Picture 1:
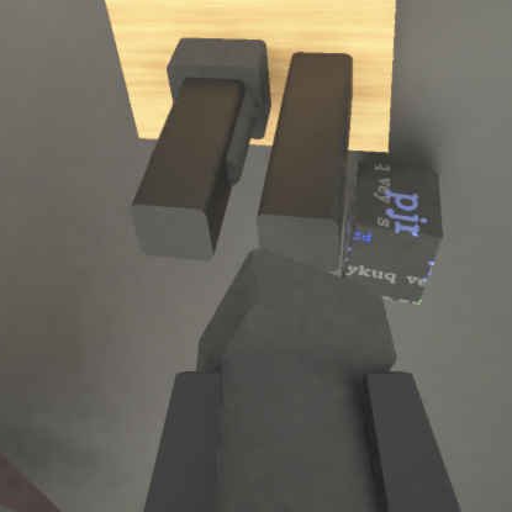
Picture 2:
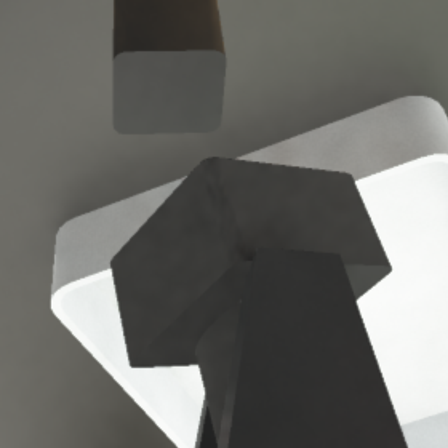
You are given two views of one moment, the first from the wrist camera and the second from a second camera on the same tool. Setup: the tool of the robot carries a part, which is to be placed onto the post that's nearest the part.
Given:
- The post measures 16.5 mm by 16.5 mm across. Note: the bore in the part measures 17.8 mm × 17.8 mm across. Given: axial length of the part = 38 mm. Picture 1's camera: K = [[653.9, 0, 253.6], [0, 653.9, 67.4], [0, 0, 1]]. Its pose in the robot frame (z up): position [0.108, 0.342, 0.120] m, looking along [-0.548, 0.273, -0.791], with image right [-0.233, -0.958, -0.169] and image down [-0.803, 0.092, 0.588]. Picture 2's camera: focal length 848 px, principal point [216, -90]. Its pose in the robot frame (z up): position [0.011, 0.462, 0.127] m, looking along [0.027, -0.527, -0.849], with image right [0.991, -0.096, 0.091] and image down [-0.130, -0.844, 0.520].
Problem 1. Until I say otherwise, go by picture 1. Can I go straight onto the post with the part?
Not yet. Tilt the part's back end 9 degrees left and 12 degrees farther from the camera, pivoting on its leading end. Turn it 28 degrees counterclockwise, as seen from its back end. Shift the part 7.3 mm farther from the camera. Then push it straight on.
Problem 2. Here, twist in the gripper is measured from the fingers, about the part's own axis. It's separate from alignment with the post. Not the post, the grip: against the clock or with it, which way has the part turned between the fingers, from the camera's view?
with
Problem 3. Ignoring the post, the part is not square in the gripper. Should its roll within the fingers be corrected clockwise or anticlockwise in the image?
Anticlockwise
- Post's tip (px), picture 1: [298, 244]
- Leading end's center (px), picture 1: [288, 318]
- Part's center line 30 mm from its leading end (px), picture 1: [299, 496]
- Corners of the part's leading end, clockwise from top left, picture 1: [253, 244], [385, 291], [319, 385], [195, 344]
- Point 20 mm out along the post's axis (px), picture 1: [285, 333]
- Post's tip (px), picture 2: [168, 93]
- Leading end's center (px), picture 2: [231, 217]
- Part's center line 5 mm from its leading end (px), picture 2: [243, 254]
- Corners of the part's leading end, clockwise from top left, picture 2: [205, 153], [357, 172], [253, 269], [104, 264]
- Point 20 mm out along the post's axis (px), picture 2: [175, 203]
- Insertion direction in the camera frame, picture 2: [-0.09, -0.52, 0.85]
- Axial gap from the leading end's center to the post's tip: 21.7 mm
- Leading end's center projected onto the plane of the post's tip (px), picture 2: [216, 98]
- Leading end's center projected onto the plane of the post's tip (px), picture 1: [302, 220]
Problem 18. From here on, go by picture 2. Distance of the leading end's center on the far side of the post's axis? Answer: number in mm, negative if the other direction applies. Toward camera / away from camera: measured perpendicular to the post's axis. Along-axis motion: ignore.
+2.0
